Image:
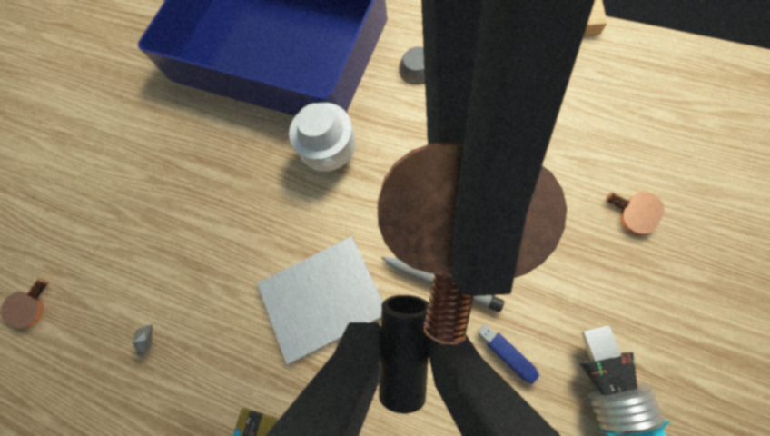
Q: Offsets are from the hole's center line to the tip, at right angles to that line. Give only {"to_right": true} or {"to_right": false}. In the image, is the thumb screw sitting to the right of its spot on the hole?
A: {"to_right": true}

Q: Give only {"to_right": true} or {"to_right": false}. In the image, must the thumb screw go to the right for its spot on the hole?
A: {"to_right": false}

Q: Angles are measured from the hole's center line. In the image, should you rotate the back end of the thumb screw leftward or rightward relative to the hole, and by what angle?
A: Leftward, 6°

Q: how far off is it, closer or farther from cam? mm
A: closer, 14.2 mm
